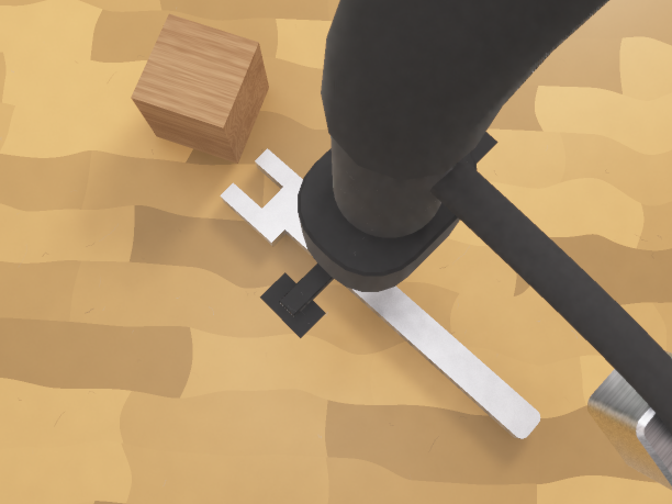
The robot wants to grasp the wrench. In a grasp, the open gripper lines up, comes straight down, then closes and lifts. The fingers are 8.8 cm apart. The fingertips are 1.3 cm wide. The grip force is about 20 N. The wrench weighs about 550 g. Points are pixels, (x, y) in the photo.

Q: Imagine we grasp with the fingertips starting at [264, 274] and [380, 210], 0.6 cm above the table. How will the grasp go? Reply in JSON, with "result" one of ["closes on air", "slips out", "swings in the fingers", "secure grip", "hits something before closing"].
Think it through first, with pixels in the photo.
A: Way in: clear.
The fingers overlap it by 0.6 cm from their tips.
Width at the pads: 2.4 cm
Once gripped, the pads press on it about 15° from head-on.
Weight: about 550 g
Center of mass: [368, 284], 4.2 cm horizontally from the middle of where it's gripped
That's more twist than the pads can resist.
Answer: {"result": "swings in the fingers"}
